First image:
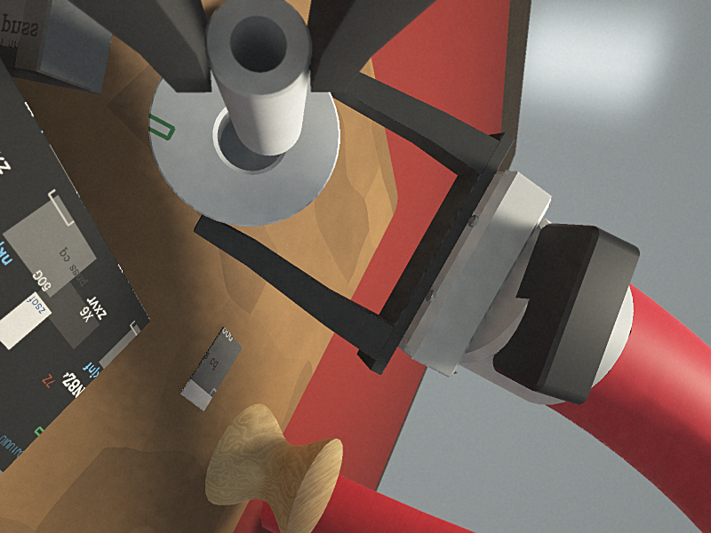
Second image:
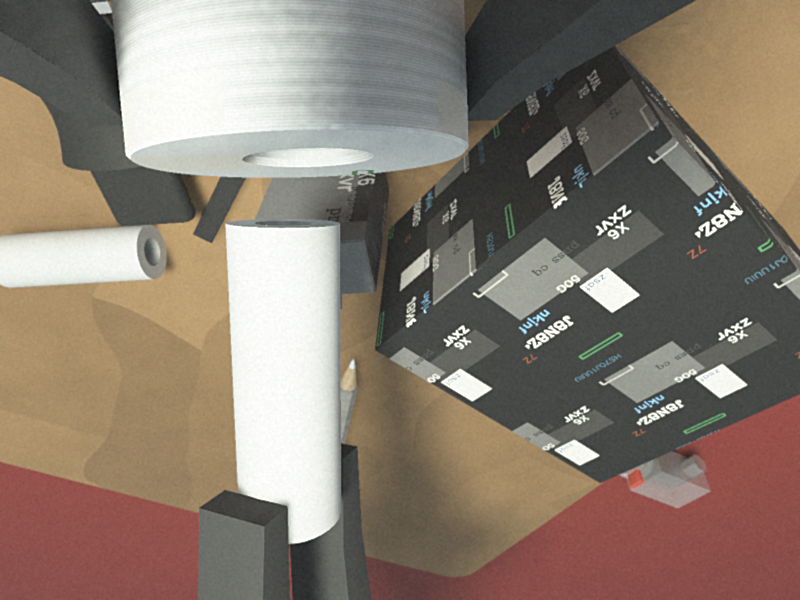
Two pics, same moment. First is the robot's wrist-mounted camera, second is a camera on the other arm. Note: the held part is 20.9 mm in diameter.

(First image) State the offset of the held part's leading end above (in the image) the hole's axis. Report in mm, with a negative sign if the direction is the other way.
3.3
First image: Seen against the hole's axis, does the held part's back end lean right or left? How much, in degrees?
Left, 4°
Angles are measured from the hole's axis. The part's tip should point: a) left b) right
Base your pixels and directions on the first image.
a
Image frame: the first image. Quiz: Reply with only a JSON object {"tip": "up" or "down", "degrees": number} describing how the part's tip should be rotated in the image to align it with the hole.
{"tip": "up", "degrees": 6}
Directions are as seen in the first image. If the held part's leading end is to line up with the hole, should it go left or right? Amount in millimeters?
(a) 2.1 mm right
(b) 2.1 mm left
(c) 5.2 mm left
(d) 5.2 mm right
c
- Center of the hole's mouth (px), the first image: (251, 137)
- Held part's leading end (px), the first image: (268, 122)
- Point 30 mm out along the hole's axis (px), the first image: (252, 124)
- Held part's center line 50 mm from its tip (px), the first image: (261, 64)
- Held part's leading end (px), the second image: (283, 223)
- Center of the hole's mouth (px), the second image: (309, 158)
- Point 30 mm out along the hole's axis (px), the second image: (319, 314)
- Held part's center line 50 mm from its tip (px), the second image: (290, 467)
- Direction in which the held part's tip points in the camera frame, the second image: [0.02, -0.98, -0.21]
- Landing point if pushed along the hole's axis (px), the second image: (279, 157)
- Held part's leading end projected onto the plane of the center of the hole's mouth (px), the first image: (266, 127)
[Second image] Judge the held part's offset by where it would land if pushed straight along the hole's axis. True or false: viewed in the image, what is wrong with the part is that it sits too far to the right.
False
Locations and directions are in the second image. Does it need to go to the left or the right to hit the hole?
right
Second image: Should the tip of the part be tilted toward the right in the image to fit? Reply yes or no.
no
